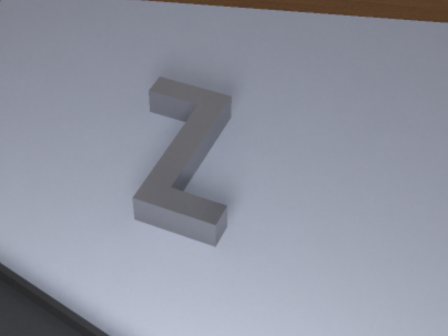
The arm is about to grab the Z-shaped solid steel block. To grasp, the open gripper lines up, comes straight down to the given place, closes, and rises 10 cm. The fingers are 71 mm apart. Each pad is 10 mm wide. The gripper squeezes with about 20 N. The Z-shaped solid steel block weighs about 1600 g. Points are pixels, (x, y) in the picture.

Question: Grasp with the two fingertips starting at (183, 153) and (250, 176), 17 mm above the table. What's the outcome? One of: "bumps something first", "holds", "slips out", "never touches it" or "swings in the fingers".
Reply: bumps something first
